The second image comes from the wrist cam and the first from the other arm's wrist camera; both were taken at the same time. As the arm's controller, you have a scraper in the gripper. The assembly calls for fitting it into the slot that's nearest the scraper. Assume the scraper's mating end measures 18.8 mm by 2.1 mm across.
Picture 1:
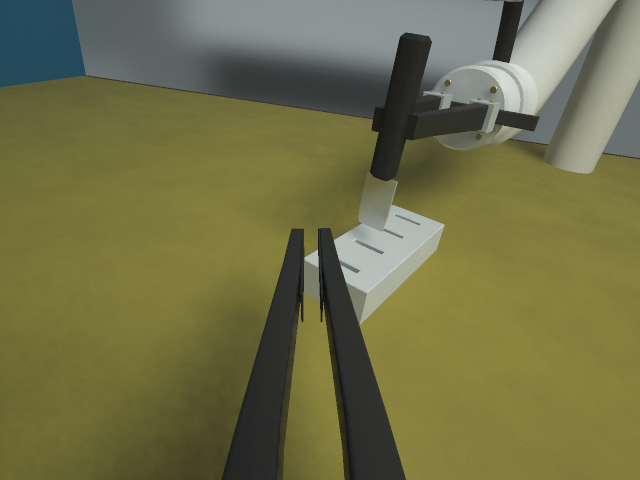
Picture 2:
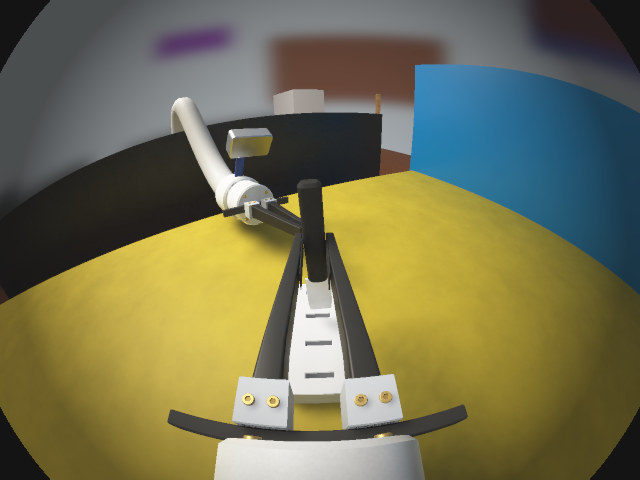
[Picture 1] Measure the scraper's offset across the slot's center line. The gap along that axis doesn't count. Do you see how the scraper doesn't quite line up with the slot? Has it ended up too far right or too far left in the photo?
It's ended up too far left.

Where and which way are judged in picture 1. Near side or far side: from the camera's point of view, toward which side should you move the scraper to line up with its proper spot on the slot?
Near side

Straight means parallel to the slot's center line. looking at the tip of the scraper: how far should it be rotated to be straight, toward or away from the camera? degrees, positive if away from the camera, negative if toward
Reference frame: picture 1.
-2°

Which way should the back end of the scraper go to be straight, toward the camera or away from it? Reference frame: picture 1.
Away from the camera, by 2°.
